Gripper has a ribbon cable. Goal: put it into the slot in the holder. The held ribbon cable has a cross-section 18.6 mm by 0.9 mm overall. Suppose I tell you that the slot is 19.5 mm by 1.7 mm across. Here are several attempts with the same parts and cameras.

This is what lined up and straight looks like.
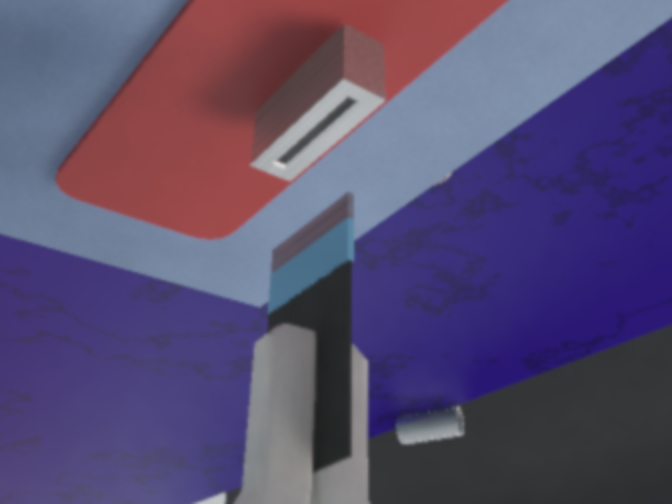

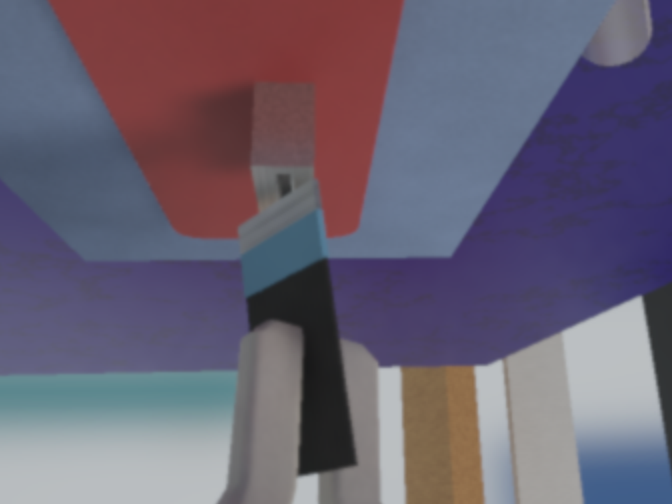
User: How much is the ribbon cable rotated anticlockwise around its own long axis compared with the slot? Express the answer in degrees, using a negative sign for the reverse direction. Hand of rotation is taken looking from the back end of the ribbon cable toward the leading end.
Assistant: -33

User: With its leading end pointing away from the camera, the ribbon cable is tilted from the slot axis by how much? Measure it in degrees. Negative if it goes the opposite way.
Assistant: 0

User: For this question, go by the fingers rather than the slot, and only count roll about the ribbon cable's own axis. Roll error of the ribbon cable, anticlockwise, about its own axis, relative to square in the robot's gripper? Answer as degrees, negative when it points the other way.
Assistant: 0

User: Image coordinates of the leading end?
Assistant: [275, 204]

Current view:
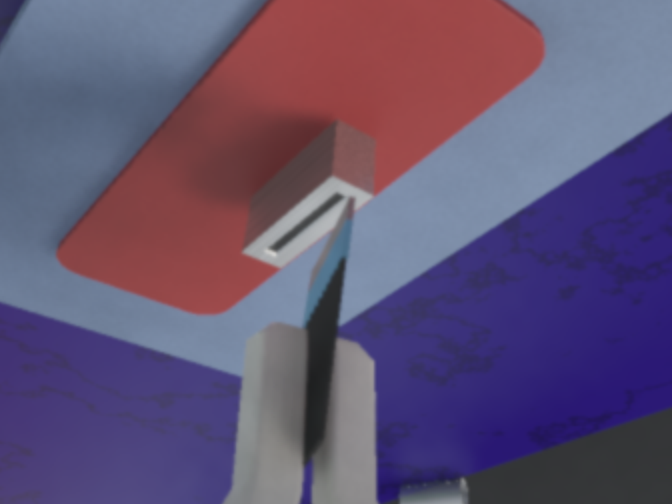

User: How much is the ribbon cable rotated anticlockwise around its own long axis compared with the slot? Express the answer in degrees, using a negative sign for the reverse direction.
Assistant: 19

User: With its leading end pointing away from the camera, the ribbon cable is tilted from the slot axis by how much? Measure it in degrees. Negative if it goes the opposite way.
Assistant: 4

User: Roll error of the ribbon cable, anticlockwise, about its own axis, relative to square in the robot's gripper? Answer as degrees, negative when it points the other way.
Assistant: 18

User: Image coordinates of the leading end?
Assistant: [332, 236]

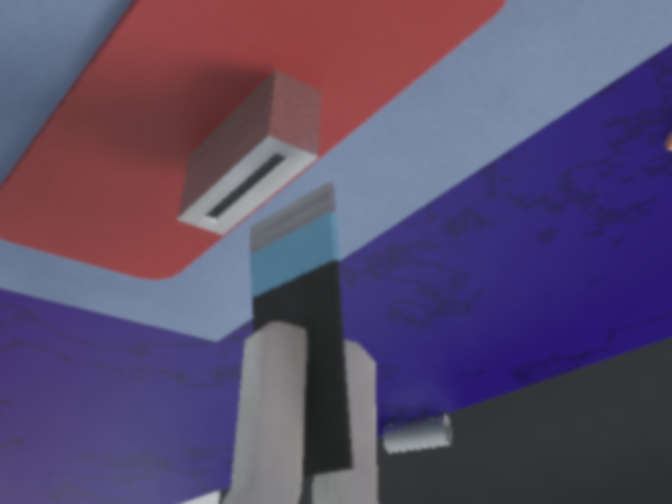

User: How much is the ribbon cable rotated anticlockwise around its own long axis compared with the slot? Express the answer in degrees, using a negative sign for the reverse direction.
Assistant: -1

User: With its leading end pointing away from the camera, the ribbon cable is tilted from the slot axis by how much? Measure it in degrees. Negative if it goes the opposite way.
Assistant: -11

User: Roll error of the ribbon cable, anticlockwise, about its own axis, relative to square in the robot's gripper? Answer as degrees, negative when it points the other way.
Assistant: -2

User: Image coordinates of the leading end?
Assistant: [289, 206]

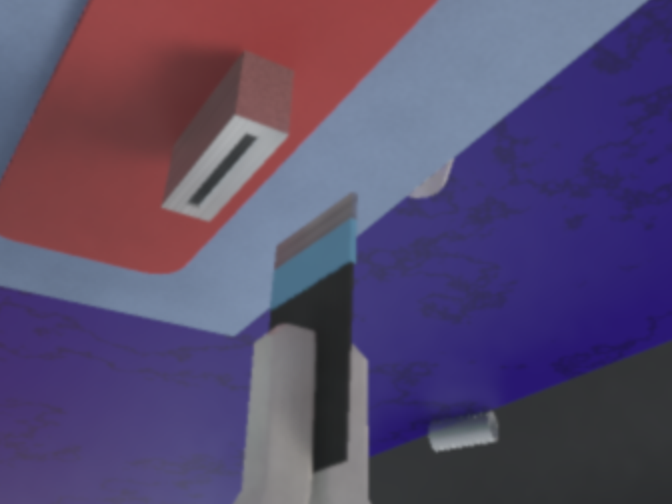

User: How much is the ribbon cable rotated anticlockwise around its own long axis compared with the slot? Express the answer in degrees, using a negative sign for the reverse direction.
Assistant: -5

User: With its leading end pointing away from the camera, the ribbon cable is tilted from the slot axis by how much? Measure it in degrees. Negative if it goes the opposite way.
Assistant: -1

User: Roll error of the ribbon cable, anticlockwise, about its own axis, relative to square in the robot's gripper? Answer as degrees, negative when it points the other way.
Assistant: 0

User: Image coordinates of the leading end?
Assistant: [314, 221]

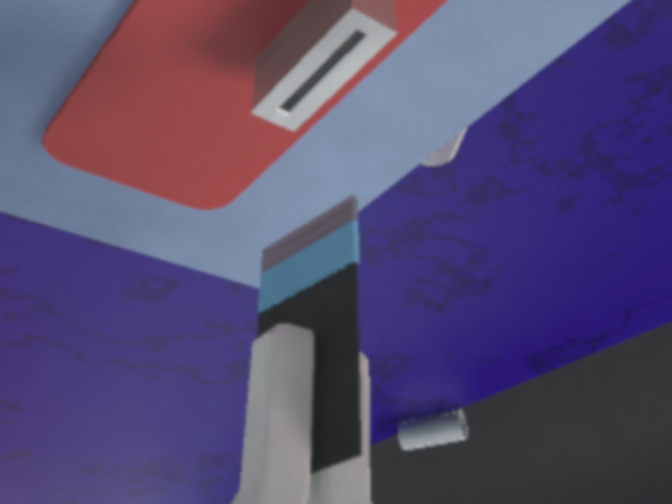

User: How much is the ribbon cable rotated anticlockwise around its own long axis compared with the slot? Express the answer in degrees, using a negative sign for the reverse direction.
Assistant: -8

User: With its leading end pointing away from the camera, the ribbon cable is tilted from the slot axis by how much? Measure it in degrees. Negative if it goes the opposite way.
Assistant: 0

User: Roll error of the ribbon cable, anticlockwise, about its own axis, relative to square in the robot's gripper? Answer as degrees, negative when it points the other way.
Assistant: -8

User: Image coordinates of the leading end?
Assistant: [308, 224]

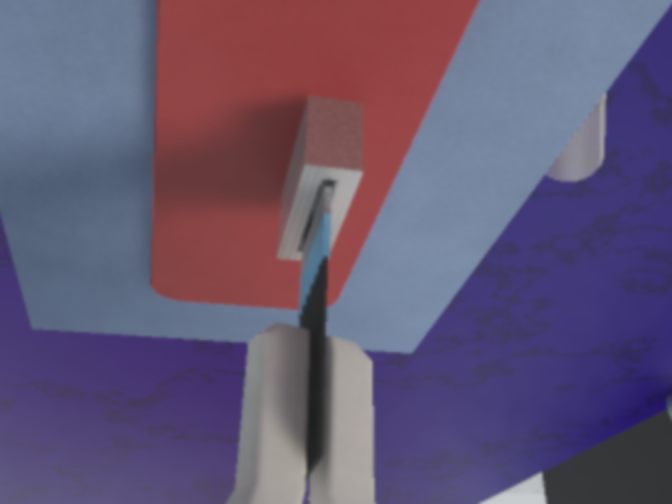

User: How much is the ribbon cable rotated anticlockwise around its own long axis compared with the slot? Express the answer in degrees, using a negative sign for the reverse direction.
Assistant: 0

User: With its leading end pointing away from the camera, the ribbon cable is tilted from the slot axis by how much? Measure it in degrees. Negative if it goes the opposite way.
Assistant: 0

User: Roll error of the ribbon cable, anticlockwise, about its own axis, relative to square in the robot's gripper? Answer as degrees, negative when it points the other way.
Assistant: 24

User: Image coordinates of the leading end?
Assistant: [315, 222]

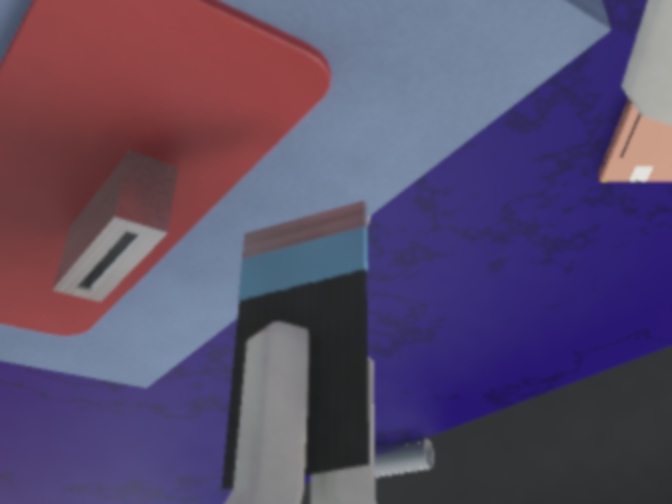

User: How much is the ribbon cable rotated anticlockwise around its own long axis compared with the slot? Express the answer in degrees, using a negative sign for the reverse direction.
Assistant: -28

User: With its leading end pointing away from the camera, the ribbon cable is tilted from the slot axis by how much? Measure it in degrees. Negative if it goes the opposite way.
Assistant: -2

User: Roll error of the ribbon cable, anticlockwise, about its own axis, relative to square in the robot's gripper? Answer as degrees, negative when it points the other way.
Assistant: -27

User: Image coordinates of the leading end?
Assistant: [304, 218]
